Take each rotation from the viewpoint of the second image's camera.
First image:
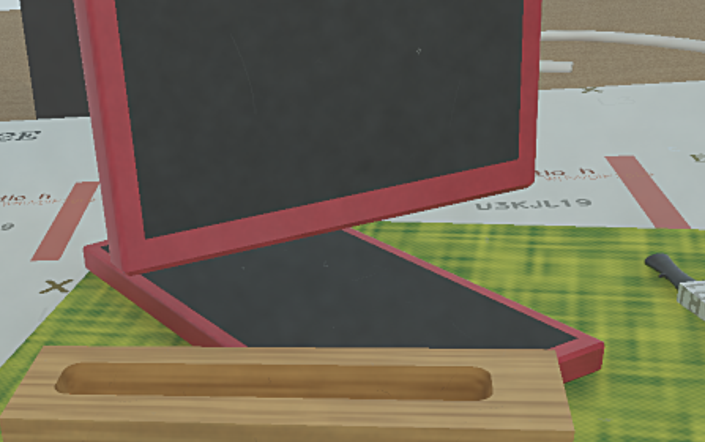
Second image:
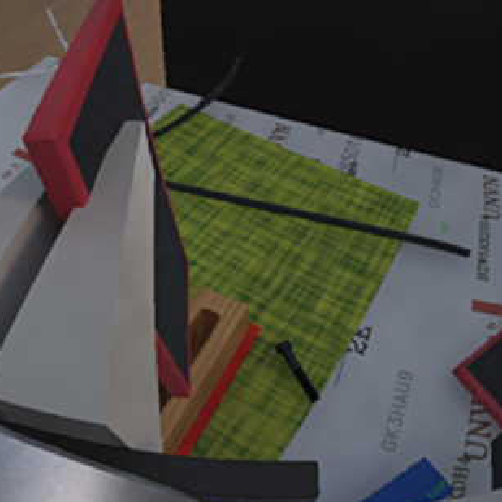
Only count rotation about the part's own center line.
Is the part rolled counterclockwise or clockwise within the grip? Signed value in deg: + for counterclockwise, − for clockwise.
7.6
